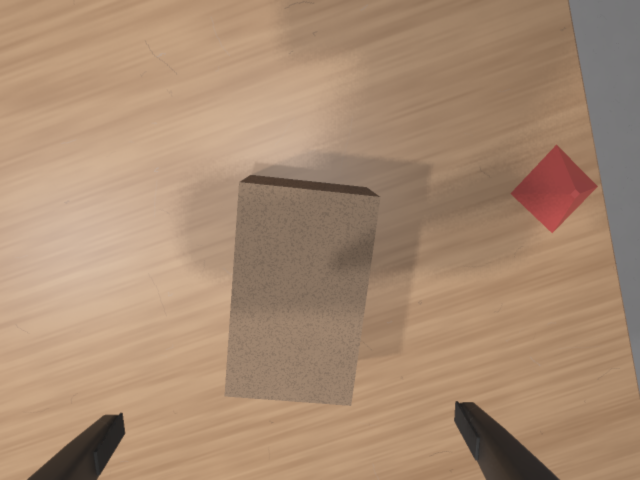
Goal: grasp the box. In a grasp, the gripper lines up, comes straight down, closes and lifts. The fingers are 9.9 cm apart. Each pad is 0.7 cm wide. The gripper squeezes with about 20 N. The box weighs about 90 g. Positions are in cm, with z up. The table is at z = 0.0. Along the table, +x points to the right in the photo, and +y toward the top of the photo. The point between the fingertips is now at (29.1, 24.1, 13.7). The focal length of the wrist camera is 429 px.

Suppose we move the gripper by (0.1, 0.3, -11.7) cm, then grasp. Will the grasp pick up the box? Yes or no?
Yes
